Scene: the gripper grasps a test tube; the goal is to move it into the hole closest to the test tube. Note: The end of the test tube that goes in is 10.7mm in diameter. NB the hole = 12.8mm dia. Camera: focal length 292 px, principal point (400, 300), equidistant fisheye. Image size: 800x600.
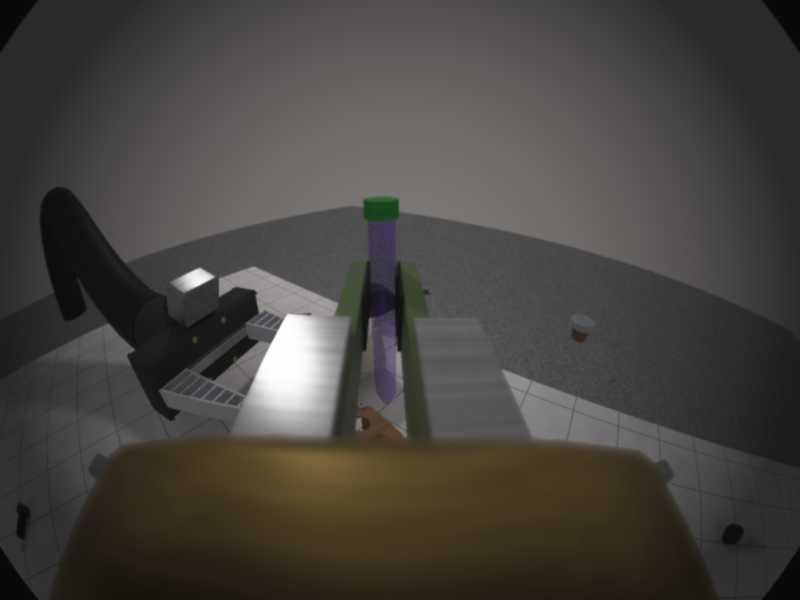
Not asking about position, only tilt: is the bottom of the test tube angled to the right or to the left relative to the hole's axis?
Right
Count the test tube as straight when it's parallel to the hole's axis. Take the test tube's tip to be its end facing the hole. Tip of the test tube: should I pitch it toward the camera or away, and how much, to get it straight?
Toward, 2°
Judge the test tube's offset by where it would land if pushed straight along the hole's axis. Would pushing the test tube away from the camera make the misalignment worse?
Yes
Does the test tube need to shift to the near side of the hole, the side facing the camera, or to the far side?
near
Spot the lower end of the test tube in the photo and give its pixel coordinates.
(386, 402)
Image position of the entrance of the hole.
(380, 442)
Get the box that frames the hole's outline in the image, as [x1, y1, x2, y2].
[369, 434, 390, 450]
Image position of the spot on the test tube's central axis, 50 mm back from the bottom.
(383, 327)
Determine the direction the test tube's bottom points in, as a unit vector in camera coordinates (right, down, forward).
[0.00, 0.88, 0.47]
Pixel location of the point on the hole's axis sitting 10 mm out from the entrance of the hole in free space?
(379, 432)
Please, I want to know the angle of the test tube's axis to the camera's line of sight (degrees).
42 deg
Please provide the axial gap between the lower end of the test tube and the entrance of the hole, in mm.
34.3 mm
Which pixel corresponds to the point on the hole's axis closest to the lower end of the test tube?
(379, 405)
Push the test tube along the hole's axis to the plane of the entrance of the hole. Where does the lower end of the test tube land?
(386, 438)
